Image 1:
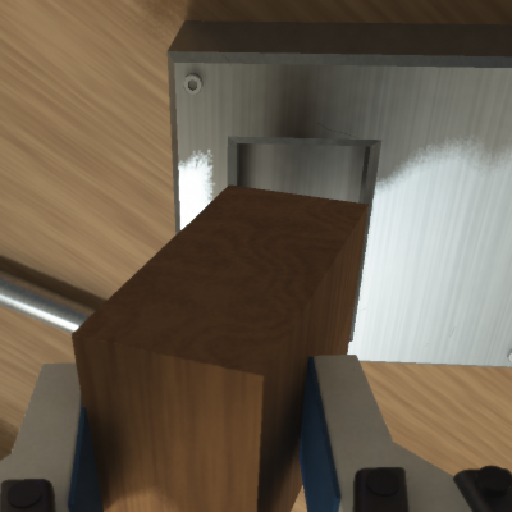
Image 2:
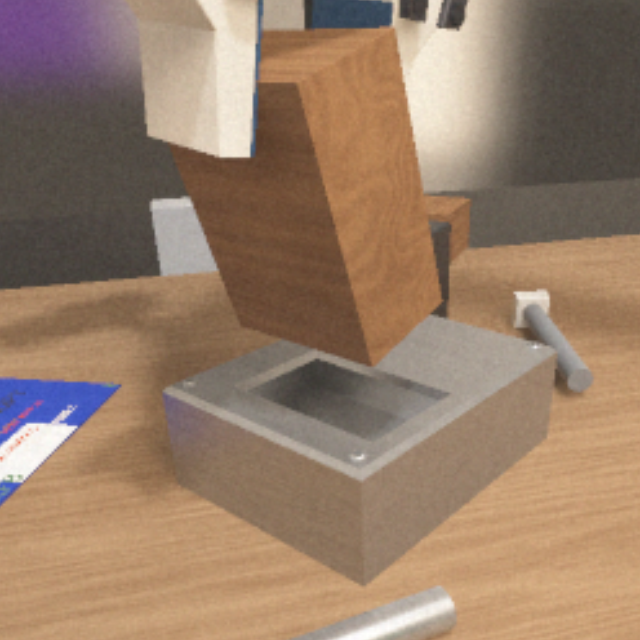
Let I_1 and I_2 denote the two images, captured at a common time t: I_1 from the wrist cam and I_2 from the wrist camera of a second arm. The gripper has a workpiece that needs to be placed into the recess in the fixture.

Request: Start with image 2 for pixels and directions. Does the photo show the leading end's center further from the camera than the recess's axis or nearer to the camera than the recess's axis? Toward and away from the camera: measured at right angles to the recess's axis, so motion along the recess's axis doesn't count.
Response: nearer

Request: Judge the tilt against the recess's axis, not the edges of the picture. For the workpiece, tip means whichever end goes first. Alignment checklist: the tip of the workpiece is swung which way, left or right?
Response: right

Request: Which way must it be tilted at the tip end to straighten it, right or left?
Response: left

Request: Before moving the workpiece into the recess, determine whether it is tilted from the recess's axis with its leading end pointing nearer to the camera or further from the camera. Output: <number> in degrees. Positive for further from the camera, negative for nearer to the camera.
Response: 12

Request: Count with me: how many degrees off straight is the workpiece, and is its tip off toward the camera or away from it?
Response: 12 degrees, away from the camera.

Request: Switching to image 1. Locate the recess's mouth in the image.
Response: (296, 249)

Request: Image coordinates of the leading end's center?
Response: (289, 299)

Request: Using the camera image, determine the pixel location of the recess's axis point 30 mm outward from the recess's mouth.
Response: (295, 311)

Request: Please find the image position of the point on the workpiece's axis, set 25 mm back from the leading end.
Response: (251, 356)

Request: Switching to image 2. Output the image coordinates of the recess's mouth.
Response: (341, 389)

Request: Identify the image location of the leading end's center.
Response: (338, 314)

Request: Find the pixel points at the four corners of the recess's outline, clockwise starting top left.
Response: (243, 385), (316, 352), (441, 394), (371, 436)

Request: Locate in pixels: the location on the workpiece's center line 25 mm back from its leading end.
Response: (313, 226)

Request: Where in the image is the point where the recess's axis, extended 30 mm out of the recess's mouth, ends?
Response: (337, 284)

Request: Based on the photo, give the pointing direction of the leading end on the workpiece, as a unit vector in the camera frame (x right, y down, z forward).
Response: [0.20, 0.73, 0.65]

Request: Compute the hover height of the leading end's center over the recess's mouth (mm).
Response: 23

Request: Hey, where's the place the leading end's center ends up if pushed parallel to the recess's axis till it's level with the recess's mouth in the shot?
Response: (341, 392)

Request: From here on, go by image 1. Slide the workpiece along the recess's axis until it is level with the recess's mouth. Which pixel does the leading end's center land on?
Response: (290, 253)
